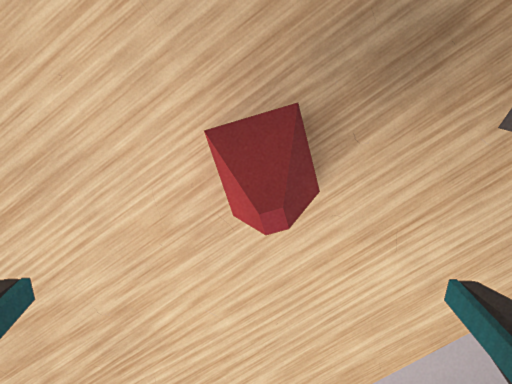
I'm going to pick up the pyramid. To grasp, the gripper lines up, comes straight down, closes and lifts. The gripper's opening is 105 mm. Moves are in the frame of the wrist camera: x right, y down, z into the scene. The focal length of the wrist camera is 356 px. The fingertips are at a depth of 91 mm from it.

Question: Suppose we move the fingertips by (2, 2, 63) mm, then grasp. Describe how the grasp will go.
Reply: The fingers miss it, and close on air.

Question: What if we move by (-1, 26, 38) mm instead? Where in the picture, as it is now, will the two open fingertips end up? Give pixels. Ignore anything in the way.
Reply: (98, 333) and (388, 332)

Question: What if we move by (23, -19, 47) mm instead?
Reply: (171, 205) and (441, 208)

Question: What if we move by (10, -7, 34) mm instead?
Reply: (125, 242) and (423, 244)

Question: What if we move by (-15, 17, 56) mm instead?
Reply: (83, 293) and (338, 293)

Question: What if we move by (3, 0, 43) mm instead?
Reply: (113, 256) and (391, 258)

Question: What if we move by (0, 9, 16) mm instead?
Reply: (68, 303) and (416, 304)
